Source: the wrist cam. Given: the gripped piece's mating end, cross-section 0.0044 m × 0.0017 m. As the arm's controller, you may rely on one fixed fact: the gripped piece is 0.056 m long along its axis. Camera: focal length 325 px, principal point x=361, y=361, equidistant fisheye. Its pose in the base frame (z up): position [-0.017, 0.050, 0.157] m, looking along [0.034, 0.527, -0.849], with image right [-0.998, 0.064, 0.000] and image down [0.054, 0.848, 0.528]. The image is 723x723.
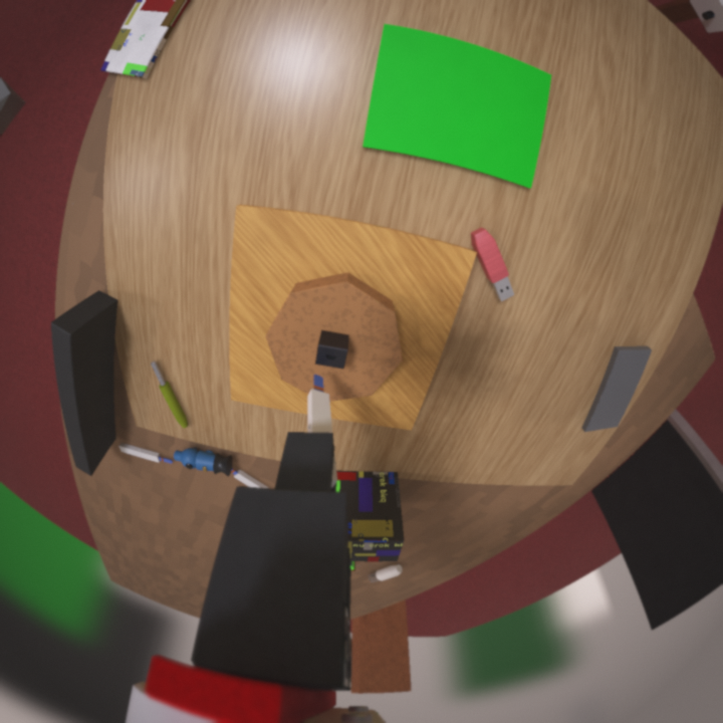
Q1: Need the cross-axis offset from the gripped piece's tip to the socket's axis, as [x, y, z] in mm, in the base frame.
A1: [-6.3, -5.9, 0.0]
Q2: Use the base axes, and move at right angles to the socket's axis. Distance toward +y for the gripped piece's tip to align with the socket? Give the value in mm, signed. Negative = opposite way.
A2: -5.9
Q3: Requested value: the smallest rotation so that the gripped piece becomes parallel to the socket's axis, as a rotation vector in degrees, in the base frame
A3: [2, 8, 0]
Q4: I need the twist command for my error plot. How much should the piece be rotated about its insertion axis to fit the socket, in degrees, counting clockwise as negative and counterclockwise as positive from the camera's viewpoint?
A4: 15°
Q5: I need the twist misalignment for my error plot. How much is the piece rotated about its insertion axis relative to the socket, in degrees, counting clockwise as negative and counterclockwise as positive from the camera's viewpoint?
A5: -15°
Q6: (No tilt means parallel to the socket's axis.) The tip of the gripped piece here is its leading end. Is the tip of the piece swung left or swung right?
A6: It's swung left.
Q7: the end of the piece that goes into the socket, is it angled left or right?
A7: left
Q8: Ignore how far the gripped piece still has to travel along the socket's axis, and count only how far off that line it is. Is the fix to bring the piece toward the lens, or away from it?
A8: Toward the lens, 7.4 mm.
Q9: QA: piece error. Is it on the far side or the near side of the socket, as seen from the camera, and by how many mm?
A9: Far side, 7.4 mm
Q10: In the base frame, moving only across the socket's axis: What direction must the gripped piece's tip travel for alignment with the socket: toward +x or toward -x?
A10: -x
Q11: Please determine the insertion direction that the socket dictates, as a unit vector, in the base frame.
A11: [0.00, 0.00, -1.00]
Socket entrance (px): x=331, y=357
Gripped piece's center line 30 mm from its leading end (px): x=319, y=423
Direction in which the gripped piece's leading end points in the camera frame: [-0.13, -0.54, 0.83]
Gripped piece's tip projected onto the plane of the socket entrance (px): x=318, y=369
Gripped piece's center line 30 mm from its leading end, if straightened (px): x=308, y=422
